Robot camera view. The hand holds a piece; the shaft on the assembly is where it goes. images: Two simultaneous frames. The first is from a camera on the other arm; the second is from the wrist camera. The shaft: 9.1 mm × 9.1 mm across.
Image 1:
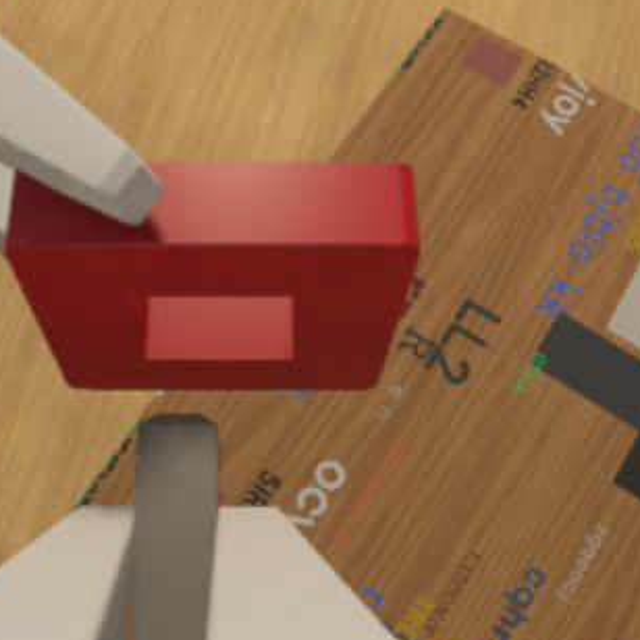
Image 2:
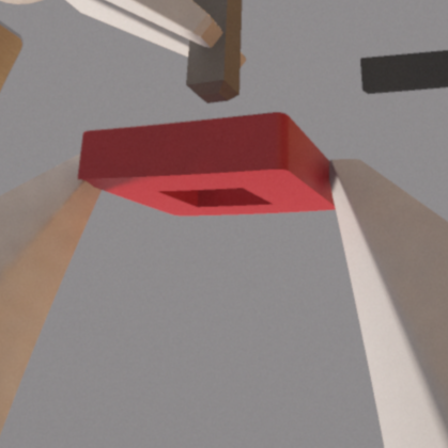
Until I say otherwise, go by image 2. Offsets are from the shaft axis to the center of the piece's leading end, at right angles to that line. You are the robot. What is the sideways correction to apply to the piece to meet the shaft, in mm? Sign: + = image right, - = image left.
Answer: -2 mm
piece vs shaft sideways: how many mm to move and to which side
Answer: 2 mm, left
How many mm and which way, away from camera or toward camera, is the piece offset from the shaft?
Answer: 4 mm away from the camera.
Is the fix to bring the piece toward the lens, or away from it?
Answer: Toward the lens, 4 mm.
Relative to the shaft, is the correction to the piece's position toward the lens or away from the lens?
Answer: Toward the lens
